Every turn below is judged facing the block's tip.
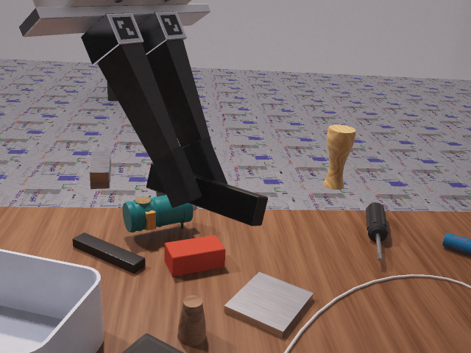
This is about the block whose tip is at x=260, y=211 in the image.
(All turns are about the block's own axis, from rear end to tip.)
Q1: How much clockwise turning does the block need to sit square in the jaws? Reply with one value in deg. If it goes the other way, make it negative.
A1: -20

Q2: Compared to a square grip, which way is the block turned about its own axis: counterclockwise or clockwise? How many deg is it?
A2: Clockwise, 20°
